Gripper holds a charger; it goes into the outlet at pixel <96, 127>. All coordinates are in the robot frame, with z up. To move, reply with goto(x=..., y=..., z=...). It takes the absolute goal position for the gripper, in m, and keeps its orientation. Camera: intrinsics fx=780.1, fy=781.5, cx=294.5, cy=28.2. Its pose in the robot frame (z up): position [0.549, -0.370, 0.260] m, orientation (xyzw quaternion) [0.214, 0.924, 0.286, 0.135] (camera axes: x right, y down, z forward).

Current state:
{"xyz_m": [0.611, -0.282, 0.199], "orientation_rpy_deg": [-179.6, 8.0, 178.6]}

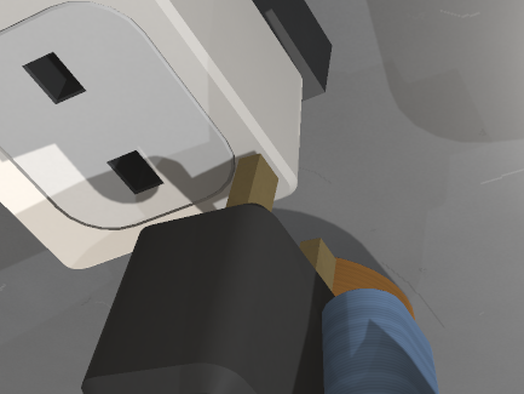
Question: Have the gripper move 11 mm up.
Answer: goto(x=0.611, y=-0.282, z=0.210)
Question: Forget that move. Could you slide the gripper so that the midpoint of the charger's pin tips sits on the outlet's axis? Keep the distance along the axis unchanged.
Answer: goto(x=0.630, y=-0.311, z=0.201)
